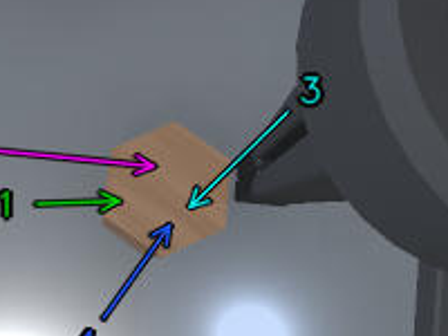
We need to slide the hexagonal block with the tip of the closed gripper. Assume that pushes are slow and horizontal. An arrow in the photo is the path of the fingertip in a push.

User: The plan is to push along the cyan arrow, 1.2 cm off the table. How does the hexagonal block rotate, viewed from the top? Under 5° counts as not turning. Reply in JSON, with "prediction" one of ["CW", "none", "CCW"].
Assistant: {"prediction": "CW"}
